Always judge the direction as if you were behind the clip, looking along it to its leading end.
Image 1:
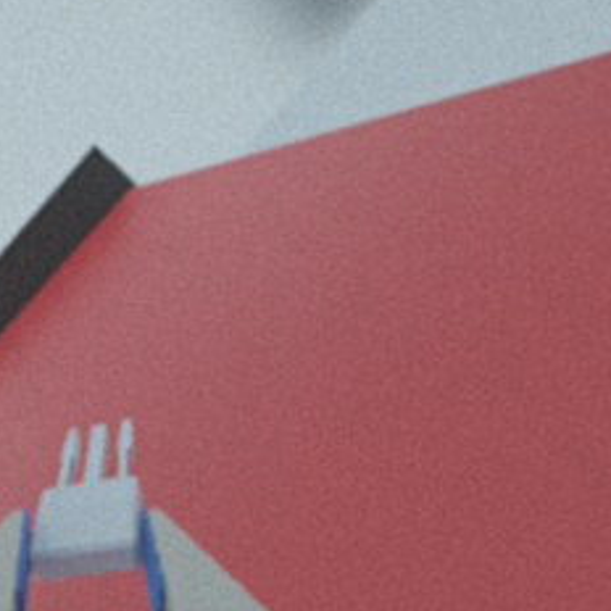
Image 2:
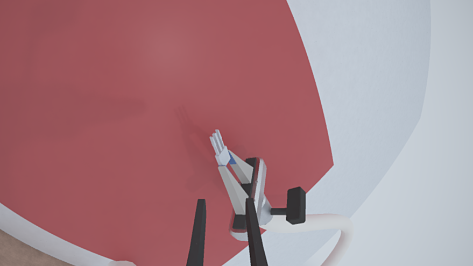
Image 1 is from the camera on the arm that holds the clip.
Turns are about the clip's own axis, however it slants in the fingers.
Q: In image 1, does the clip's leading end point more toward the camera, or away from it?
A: away

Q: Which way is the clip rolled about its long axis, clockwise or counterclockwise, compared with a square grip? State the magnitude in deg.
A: counterclockwise, 14°
